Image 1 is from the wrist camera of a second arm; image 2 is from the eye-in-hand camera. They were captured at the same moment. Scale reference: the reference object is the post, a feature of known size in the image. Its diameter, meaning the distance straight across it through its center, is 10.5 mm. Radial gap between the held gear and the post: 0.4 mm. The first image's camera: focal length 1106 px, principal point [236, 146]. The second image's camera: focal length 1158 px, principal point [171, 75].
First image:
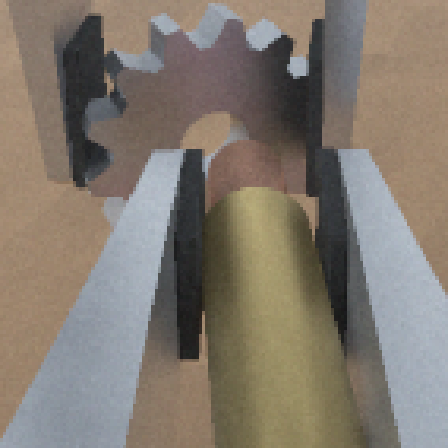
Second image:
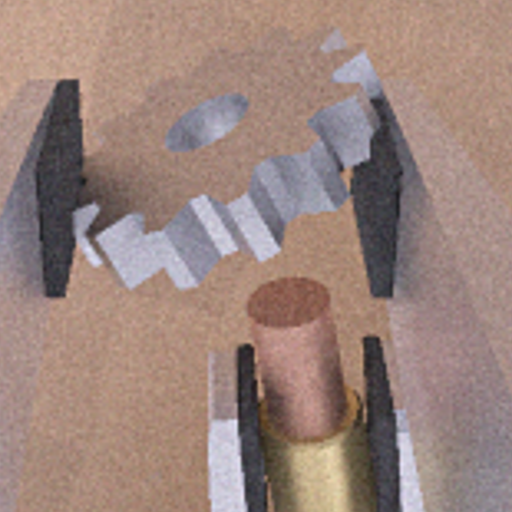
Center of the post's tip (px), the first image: [245, 173]
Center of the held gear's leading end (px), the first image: [214, 146]
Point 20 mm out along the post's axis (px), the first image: [235, 115]
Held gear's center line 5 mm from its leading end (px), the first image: [204, 133]
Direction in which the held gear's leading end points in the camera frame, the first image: [0.35, 0.40, -0.85]
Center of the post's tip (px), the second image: [287, 301]
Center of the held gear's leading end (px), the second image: [235, 173]
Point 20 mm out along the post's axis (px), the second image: [261, 163]
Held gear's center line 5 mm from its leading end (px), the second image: [217, 141]
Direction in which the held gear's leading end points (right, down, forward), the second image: [0.47, 0.80, 0.37]
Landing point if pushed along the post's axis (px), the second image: [258, 288]
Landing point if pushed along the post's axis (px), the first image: [220, 198]
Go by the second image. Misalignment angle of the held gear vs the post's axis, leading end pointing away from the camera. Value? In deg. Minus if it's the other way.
-1
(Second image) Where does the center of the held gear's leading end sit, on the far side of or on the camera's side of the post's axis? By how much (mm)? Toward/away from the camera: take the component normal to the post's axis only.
Far side, 4 mm
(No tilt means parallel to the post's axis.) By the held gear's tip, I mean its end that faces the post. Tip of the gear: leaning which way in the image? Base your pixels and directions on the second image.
Right
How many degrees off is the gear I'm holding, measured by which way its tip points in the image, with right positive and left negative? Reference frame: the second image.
17°
